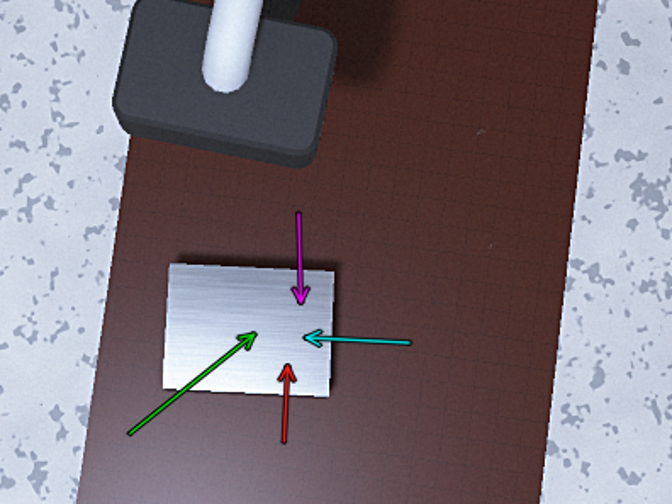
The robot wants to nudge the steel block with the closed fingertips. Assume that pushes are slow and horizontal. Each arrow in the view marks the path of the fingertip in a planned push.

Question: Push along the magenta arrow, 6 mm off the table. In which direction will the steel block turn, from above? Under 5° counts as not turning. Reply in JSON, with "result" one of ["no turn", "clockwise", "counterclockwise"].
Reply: {"result": "clockwise"}

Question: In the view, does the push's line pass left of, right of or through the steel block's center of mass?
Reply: Right of it

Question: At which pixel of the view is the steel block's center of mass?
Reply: (248, 332)

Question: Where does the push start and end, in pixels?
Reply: From (298, 213) to (300, 302)
